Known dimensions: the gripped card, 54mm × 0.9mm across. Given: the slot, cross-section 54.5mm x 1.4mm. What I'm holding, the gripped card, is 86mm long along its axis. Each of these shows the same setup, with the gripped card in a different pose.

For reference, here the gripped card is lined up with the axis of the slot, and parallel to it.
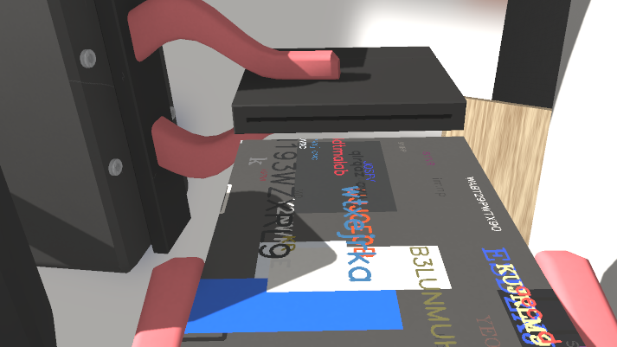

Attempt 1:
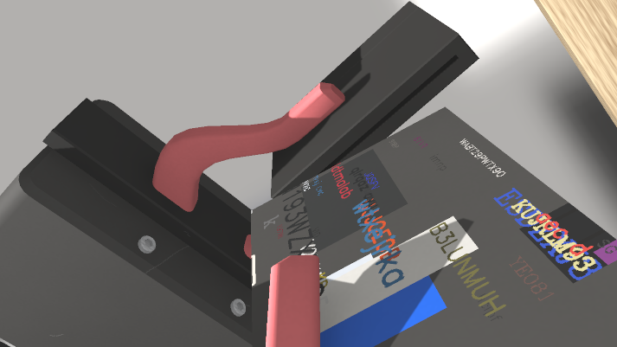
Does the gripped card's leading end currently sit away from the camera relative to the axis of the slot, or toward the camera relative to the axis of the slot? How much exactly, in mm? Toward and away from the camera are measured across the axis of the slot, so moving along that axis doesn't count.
away, 4 mm
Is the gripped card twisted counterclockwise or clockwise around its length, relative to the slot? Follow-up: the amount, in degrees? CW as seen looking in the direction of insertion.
clockwise, 16 degrees
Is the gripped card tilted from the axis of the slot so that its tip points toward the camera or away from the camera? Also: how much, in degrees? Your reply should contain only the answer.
away, 2 degrees
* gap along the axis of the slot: 3 mm

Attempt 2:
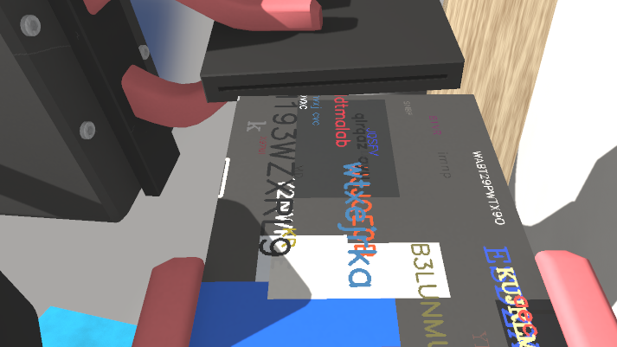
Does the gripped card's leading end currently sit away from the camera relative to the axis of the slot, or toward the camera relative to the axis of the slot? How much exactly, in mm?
away, 1 mm
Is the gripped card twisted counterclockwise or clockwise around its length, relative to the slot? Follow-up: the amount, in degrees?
clockwise, 2 degrees
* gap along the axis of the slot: 5 mm

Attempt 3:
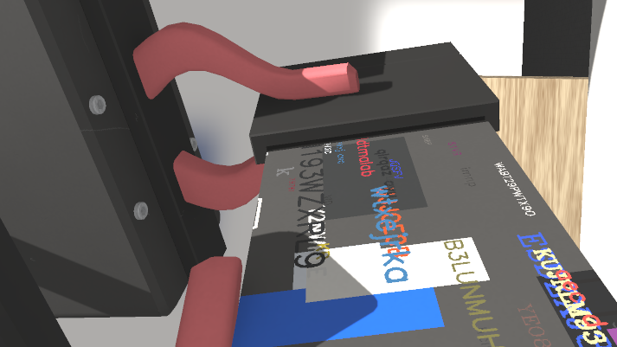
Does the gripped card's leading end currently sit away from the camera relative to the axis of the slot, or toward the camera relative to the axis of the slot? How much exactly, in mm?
0 mm
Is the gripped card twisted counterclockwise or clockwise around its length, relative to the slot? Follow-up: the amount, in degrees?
0 degrees
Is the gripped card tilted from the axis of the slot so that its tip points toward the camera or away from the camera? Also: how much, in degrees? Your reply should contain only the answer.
0 degrees
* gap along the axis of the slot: 3 mm

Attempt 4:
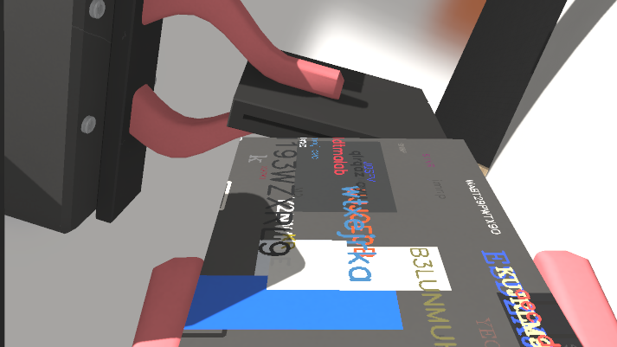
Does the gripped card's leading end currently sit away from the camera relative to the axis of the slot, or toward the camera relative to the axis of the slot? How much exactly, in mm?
toward, 6 mm
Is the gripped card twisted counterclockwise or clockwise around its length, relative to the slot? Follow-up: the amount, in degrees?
counterclockwise, 16 degrees
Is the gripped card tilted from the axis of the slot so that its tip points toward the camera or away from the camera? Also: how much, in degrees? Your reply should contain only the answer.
0 degrees
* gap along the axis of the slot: 10 mm

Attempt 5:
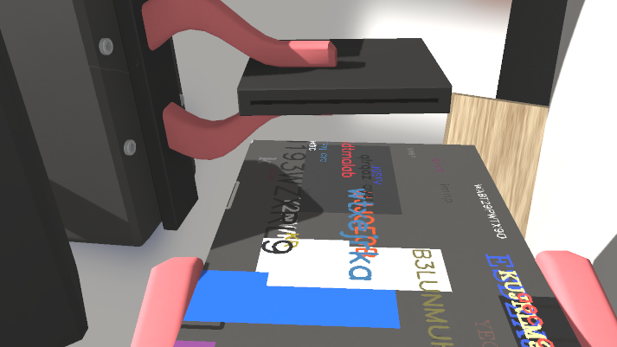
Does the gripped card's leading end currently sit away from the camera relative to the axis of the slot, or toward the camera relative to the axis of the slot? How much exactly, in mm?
away, 1 mm
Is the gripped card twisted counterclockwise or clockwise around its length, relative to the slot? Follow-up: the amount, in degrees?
clockwise, 1 degree
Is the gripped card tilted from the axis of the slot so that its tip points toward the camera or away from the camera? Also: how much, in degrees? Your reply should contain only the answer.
away, 2 degrees
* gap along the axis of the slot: 25 mm
